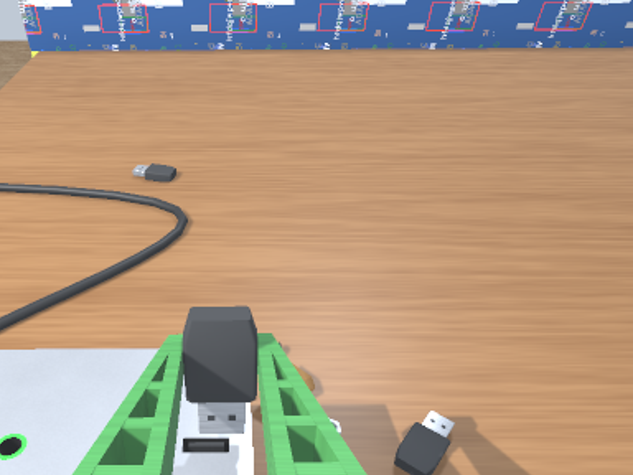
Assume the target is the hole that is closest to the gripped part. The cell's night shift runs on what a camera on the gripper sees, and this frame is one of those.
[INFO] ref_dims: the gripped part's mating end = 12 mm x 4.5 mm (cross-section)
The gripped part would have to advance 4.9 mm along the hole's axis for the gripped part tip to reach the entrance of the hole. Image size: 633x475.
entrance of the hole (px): [205, 445]
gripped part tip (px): [222, 428]
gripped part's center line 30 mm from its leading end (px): [220, 332]
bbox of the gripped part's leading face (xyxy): [199, 422, 245, 434]
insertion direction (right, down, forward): [0.01, 0.78, 0.63]
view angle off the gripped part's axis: 46°
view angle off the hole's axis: 38°
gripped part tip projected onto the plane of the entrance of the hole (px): [222, 440]

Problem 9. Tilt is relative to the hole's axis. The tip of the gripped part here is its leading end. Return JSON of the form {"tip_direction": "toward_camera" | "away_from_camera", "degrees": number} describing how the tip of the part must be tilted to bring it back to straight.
{"tip_direction": "away_from_camera", "degrees": 6}

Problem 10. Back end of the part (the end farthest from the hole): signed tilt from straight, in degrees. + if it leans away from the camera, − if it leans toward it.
6°

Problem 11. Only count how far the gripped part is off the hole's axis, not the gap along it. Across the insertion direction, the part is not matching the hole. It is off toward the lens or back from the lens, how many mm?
Back from the lens, 1.5 mm.

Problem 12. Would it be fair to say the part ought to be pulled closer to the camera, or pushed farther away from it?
pulled

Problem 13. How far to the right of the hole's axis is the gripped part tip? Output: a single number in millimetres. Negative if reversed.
4.5
